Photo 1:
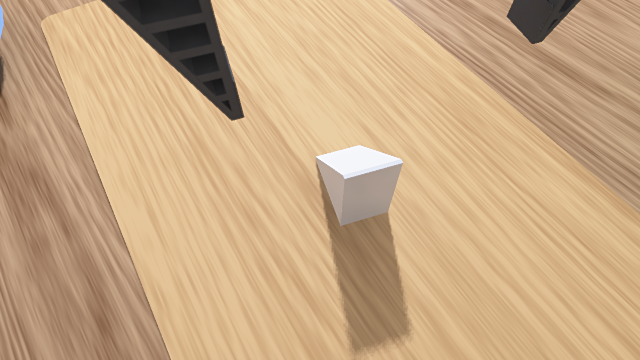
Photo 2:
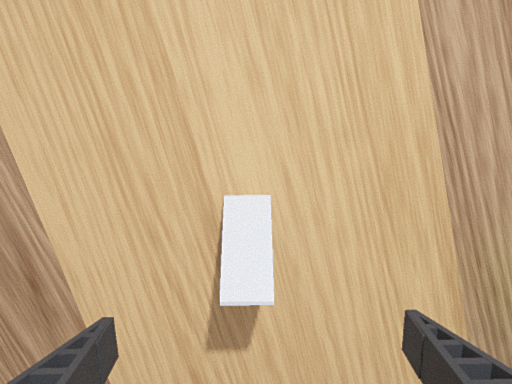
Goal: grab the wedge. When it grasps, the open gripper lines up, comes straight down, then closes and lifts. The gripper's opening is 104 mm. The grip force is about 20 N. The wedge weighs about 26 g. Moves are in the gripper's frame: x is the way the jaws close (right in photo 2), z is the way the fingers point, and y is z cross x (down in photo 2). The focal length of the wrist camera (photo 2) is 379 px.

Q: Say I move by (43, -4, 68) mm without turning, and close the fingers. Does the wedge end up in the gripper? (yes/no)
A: no

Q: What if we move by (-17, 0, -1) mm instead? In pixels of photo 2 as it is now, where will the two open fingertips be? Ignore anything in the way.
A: (70, 338) and (357, 331)

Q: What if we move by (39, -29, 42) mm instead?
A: (228, 220) and (458, 215)
